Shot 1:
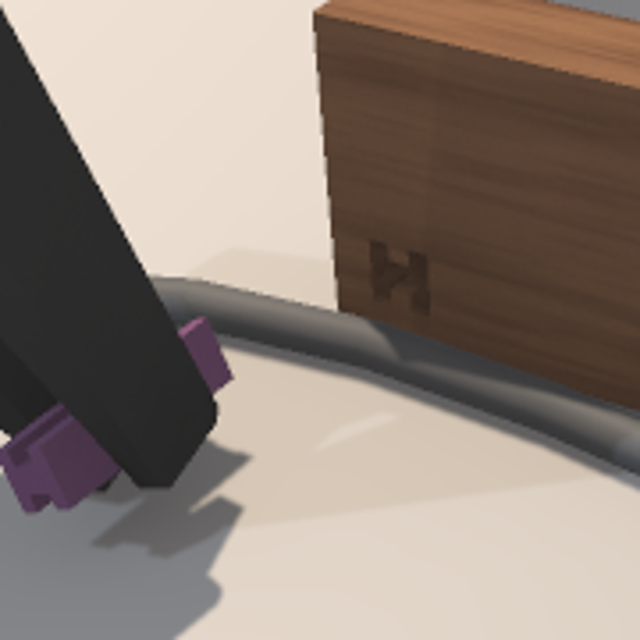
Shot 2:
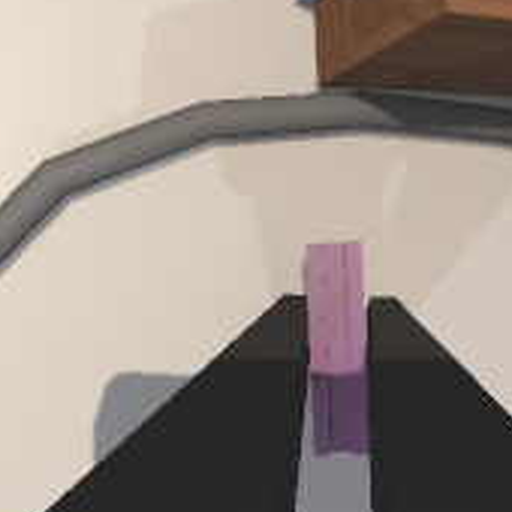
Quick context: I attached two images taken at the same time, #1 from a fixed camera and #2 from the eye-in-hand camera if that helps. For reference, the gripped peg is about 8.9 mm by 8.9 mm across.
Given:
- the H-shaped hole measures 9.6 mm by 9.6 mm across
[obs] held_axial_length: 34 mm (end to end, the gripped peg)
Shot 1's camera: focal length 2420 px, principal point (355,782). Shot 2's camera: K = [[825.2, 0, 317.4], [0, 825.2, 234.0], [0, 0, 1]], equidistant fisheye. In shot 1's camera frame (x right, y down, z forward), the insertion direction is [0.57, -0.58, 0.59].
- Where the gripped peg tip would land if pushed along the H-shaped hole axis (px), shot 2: (326,73)
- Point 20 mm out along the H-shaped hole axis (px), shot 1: (316,346)
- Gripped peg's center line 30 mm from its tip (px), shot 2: (341,424)
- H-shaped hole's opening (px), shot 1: (399,278)

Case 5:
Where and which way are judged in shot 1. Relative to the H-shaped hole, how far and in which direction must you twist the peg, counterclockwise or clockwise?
Twist it 23° clockwise.

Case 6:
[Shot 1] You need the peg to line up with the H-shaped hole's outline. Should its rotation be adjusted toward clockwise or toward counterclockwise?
It should be adjusted toward clockwise.
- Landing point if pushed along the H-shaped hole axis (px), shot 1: (319,255)
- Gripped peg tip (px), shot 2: (333,243)

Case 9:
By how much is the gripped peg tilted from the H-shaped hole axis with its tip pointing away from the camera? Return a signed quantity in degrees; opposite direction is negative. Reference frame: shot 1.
0

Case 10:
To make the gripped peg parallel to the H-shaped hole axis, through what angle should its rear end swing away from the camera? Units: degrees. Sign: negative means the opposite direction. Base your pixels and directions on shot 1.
0

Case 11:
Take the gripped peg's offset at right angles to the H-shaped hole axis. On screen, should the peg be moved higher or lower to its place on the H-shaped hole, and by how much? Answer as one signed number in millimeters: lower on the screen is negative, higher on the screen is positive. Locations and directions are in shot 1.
-9.2 mm

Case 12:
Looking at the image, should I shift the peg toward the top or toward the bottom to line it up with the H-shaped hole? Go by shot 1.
Shift it toward the bottom of the image.
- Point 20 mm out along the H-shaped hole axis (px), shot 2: (404,191)

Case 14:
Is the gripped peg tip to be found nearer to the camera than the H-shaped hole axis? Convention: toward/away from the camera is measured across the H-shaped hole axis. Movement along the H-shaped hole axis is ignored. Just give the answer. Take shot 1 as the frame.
No

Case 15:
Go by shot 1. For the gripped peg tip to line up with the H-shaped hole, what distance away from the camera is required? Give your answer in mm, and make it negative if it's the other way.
-9.9
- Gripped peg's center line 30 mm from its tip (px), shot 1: (53,464)
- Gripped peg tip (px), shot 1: (197,351)
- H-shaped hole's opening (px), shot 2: (398,77)
